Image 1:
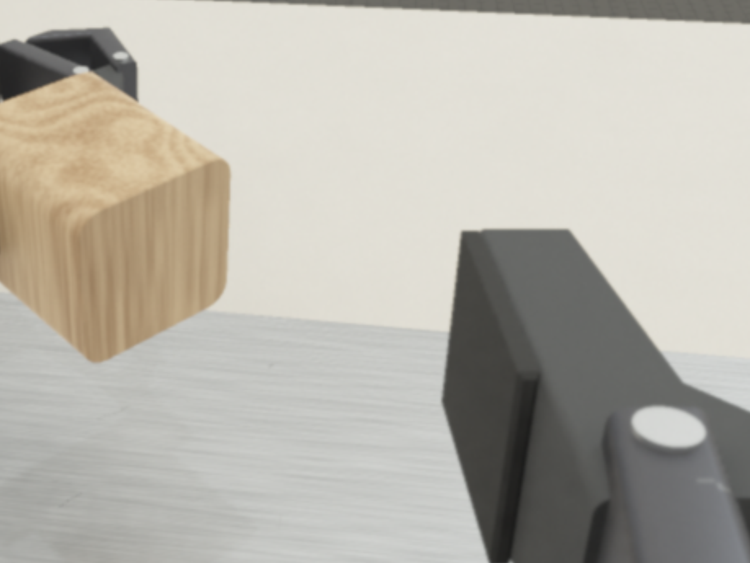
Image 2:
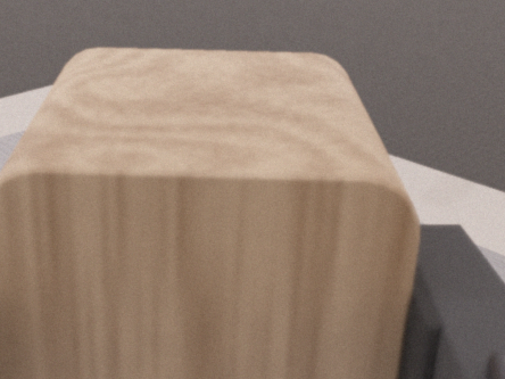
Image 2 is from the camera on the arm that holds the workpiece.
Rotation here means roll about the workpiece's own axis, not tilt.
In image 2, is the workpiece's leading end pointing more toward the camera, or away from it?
away
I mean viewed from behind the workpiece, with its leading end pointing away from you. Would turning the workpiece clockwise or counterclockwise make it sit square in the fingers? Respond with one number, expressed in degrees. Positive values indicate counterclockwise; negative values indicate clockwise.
1
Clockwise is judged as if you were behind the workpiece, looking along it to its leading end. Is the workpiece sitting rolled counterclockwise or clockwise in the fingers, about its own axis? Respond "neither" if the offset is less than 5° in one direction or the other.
neither
